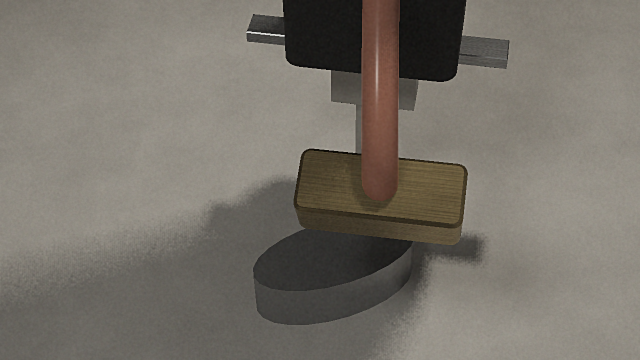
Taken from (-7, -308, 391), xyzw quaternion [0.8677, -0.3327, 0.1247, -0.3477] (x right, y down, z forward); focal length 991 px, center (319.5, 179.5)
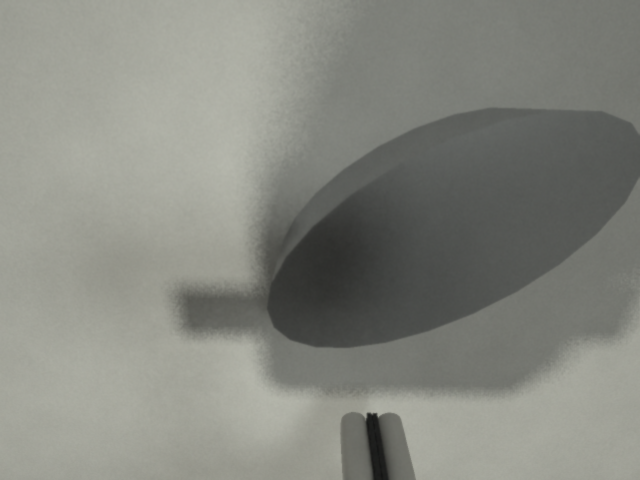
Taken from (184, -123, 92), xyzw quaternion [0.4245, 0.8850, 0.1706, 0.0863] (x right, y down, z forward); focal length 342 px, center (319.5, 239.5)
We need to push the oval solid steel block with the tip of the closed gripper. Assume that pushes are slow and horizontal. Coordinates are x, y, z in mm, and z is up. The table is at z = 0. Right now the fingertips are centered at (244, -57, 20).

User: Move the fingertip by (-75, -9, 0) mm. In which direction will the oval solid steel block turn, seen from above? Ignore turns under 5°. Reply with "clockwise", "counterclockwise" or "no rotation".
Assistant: counterclockwise
